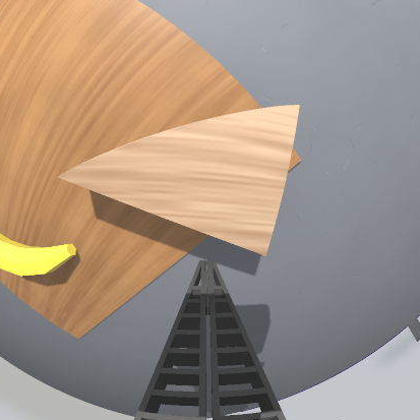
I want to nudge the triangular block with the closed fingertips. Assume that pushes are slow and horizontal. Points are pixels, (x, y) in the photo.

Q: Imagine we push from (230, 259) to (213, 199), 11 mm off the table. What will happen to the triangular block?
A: It slides, and turns counterclockwise by about 15° (seen from above).
